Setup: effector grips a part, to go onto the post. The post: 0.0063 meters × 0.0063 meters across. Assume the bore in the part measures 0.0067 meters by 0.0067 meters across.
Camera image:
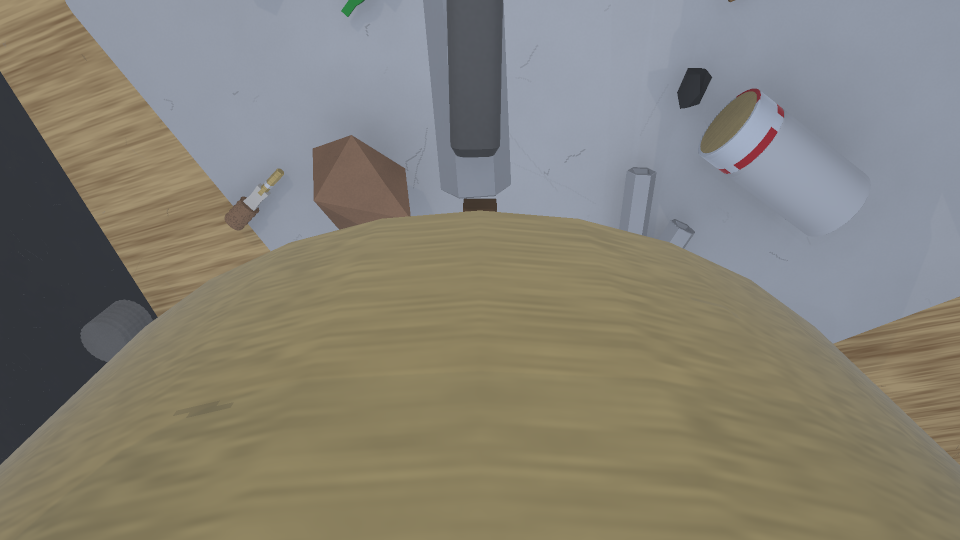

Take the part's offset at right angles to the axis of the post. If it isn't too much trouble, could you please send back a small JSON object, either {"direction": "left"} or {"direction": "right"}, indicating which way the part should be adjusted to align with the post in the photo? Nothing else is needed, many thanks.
{"direction": "right"}
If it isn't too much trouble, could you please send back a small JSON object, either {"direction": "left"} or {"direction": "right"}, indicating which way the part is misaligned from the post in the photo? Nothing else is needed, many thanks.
{"direction": "left"}
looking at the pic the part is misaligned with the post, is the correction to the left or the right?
to the right
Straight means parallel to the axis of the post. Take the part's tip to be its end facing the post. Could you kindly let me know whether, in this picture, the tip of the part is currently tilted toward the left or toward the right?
The tip is tilted toward the right.
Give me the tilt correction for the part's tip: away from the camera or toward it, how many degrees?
Away from the camera, 2°
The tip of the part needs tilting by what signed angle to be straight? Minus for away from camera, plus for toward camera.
-2°
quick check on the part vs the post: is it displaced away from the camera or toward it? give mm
away from the camera, 2 mm
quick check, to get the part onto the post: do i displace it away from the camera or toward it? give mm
toward the camera, 2 mm
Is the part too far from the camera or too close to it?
Too far from the camera, by 2 mm.
